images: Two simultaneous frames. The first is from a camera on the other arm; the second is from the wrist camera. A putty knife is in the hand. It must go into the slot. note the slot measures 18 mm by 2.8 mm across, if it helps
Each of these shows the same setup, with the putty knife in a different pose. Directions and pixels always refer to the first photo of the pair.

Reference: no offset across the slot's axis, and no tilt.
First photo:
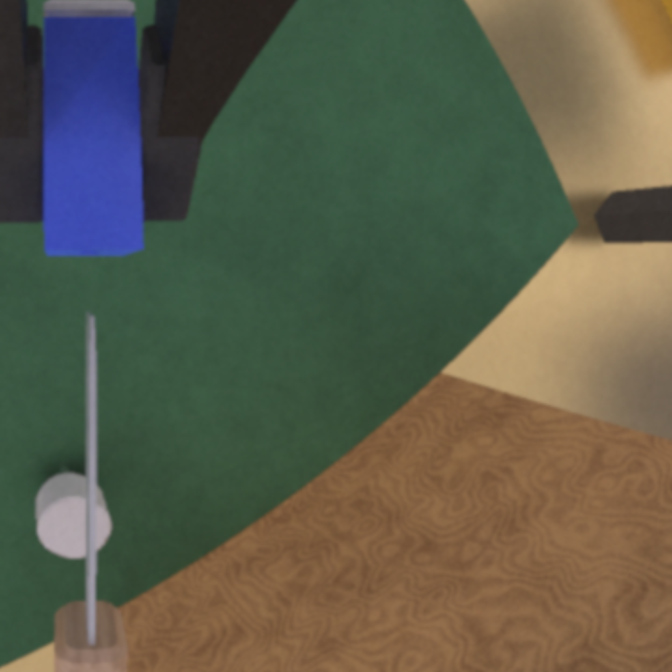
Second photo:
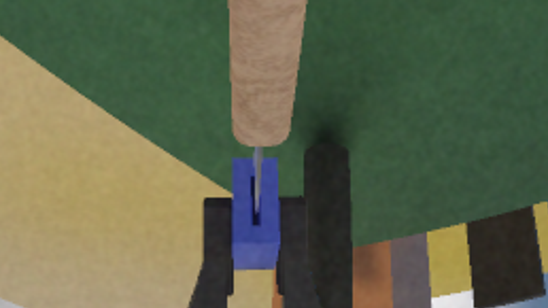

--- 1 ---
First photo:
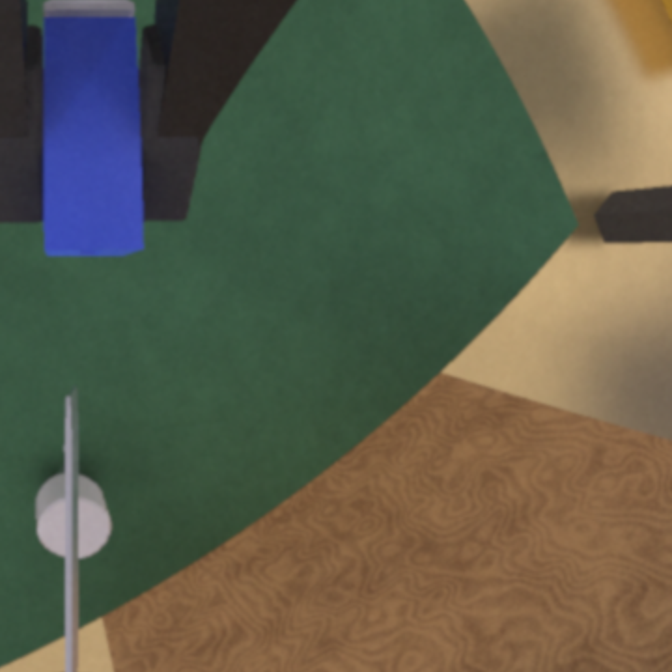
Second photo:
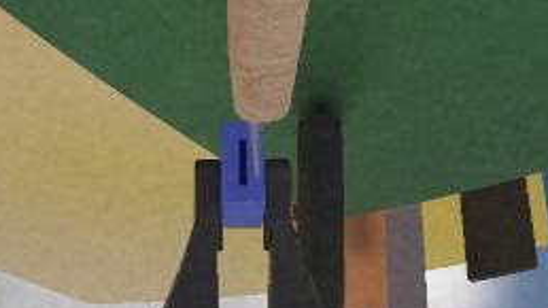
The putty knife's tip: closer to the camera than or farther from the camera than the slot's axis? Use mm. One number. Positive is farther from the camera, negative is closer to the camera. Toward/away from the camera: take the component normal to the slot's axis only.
-6

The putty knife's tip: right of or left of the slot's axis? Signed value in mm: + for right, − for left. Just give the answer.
-3

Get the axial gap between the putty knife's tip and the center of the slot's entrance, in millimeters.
24 mm

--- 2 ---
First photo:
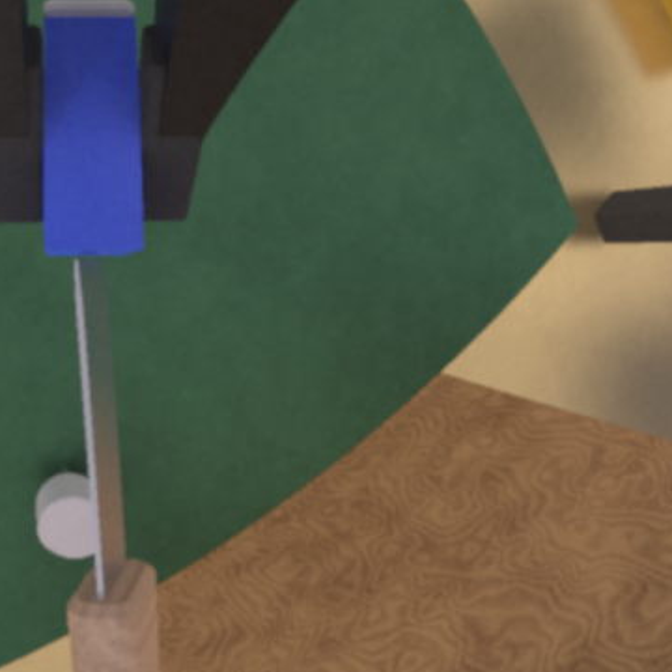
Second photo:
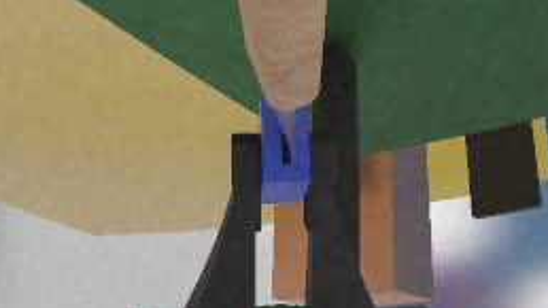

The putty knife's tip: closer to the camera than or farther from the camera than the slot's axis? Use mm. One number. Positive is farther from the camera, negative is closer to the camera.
0

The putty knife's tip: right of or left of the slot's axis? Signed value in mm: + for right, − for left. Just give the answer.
0

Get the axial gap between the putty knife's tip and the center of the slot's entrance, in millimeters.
1 mm
